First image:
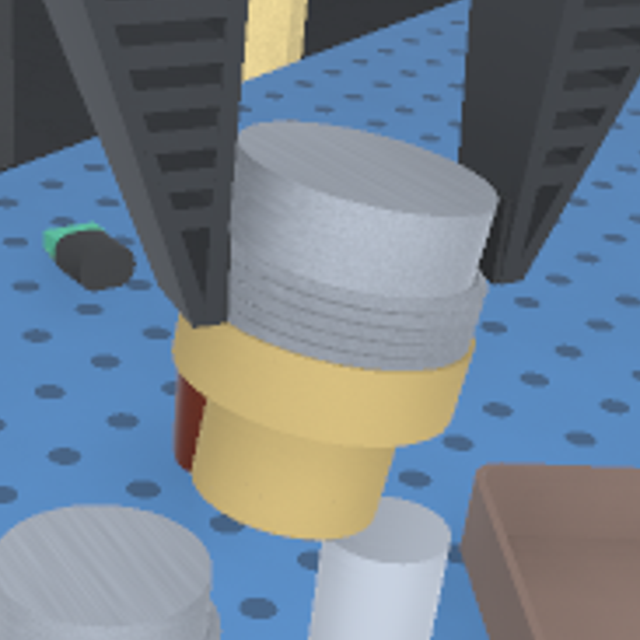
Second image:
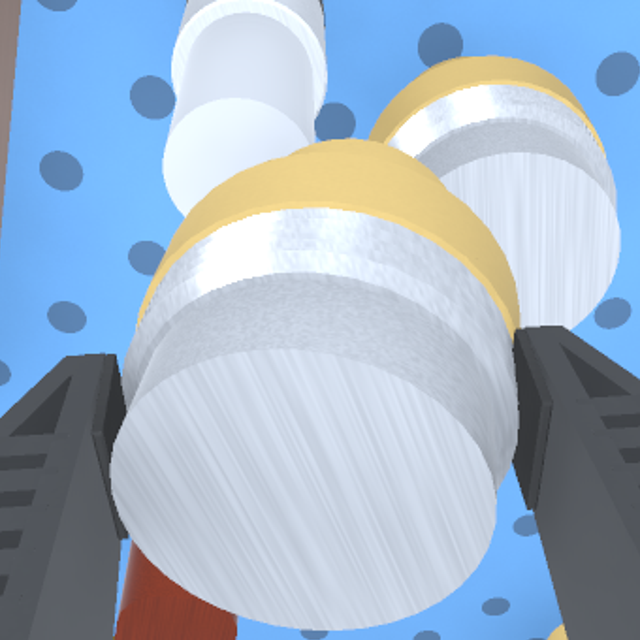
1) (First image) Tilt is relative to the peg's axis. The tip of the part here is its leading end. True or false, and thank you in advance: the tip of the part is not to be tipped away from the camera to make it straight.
False

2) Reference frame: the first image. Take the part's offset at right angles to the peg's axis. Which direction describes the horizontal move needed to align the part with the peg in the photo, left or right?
Right

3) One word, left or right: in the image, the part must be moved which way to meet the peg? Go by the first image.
right

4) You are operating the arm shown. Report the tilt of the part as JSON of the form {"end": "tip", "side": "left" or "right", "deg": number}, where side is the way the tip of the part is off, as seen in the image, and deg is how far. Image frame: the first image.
{"end": "tip", "side": "left", "deg": 7}

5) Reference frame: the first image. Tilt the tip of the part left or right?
Right

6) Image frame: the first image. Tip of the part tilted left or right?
Left

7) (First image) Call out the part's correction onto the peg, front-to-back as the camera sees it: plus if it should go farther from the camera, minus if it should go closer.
-1 mm

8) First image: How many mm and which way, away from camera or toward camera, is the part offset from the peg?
1 mm away from the camera.

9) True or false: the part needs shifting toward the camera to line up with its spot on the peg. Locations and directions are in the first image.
True
